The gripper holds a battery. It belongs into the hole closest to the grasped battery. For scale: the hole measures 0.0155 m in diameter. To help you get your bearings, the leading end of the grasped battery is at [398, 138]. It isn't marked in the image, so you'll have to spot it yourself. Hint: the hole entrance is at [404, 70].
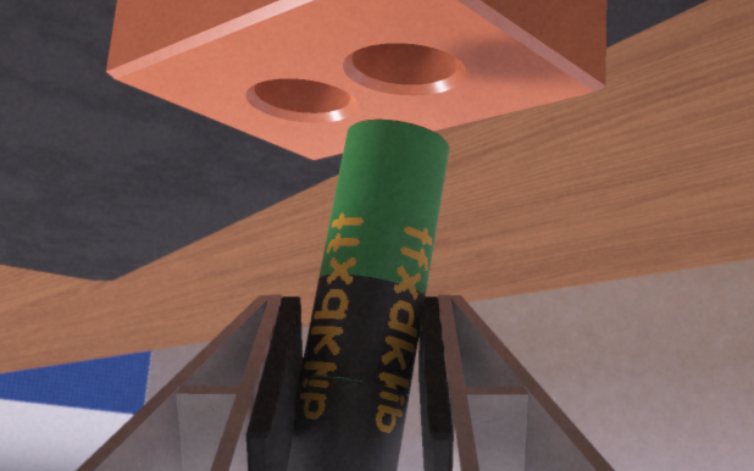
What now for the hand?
Swing the battery's tail end 6° right, pivoting on its tip. Shift the battery 3.7 mm away from the camera. Then slide it straight in.
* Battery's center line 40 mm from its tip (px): [346, 429]
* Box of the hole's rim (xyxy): [351, 47, 457, 92]
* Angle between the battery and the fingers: 56°
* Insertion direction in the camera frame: [0.07, -0.96, 0.26]
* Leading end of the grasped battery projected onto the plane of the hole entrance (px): [404, 59]
